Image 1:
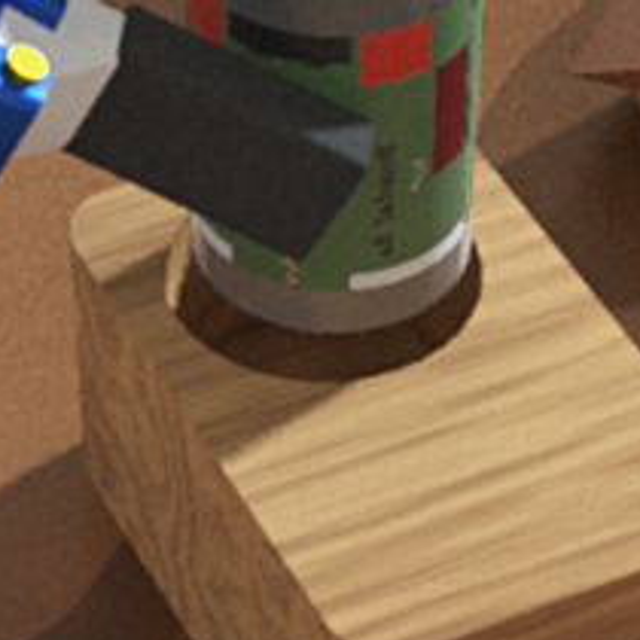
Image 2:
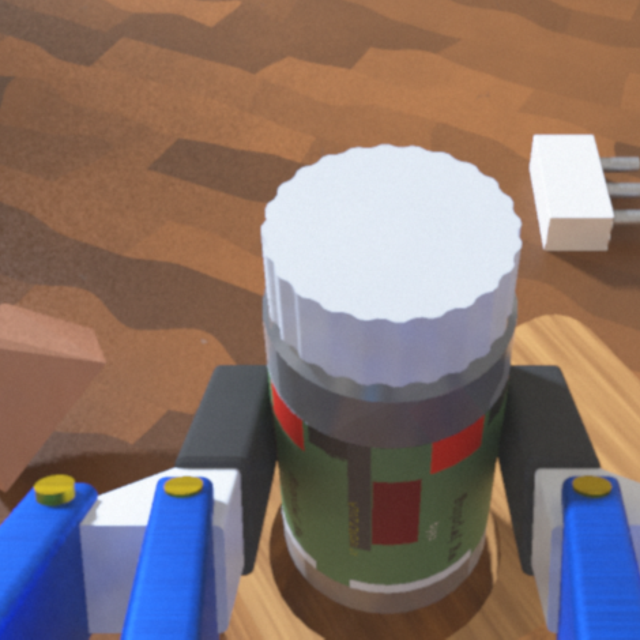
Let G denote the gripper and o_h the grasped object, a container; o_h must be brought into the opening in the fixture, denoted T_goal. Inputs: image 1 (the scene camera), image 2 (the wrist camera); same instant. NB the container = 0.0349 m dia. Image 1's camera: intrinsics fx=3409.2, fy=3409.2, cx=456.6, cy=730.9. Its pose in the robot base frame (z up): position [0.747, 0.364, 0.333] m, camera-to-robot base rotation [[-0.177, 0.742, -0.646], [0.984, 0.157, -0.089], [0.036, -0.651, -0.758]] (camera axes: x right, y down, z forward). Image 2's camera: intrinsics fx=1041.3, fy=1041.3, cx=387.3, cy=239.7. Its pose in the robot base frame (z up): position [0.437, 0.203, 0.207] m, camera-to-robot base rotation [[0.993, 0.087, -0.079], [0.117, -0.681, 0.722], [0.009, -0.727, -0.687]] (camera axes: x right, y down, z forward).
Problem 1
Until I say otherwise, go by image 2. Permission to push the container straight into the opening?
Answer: Yes. It's lined up and straight, so push it straight in.
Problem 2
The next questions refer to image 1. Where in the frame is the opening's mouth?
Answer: (323, 271)
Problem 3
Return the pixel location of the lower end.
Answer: (331, 249)
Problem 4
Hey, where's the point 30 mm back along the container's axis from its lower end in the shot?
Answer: (333, 59)
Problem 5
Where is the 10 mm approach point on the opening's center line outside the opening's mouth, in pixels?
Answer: (323, 211)
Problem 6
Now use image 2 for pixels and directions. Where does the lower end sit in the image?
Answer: (385, 524)
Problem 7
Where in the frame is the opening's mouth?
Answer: (384, 541)
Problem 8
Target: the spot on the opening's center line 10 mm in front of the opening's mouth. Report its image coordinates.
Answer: (385, 510)
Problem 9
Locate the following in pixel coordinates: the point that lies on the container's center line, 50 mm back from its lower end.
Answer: (389, 333)
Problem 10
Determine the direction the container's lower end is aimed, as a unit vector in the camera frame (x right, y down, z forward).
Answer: [-0.01, 0.73, 0.69]
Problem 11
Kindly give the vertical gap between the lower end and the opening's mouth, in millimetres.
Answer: 3.9 mm
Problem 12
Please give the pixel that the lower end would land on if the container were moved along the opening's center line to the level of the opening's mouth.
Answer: (385, 536)
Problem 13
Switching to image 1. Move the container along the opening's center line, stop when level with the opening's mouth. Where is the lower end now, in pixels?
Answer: (331, 272)
